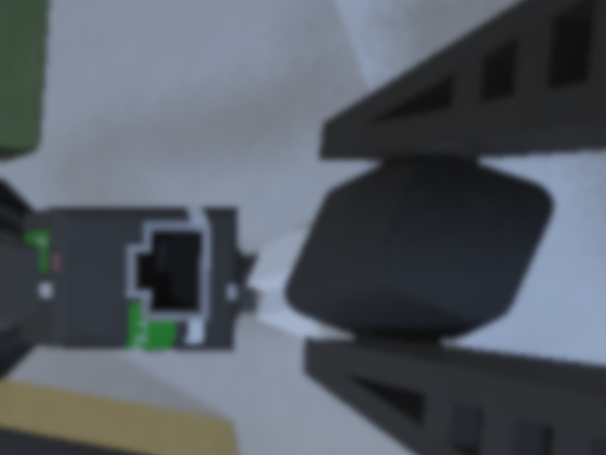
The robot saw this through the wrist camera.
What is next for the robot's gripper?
Tilt the held Ethernet connector's rear end 8° down in the image and 5° away from the camera, pivoting on its tip. Roll it 23° counterclockwise, as seen from its rear end. Shift the held Ethernet connector 1.6 mm up in the image and 3.3 mm towards the camera. Then push it straight in.
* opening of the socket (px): (175, 271)
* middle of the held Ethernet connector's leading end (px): (303, 283)
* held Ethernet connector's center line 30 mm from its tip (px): (449, 240)
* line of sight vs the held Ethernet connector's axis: 22°
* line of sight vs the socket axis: 20°
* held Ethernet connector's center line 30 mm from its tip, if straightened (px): (483, 286)
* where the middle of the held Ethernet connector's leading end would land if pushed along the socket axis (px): (199, 282)
